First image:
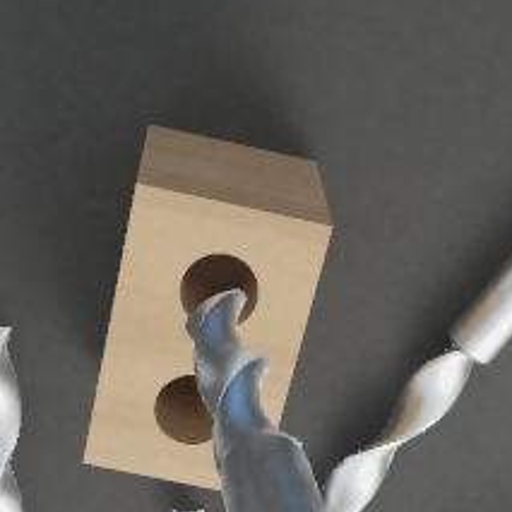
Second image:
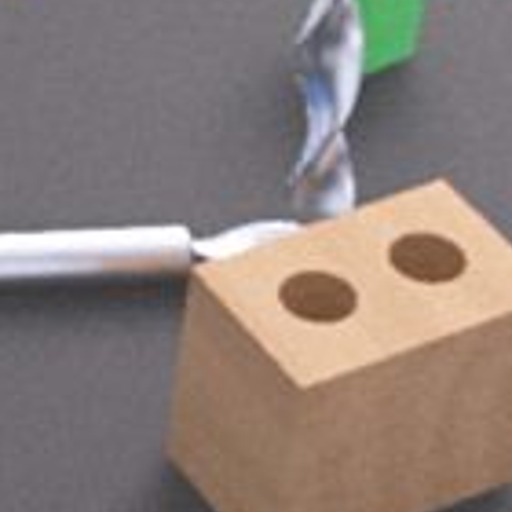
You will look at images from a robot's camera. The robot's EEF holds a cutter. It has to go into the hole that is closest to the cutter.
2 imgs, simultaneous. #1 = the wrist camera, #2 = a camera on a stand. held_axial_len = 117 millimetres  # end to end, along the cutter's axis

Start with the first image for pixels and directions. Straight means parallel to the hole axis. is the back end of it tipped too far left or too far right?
right

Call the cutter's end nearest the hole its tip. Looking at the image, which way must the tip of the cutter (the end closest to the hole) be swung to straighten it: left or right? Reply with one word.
right

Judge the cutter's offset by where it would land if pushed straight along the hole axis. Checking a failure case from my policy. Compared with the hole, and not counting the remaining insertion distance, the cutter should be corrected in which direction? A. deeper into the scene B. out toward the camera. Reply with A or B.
A

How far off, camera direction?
5.5 mm too close to the camera.
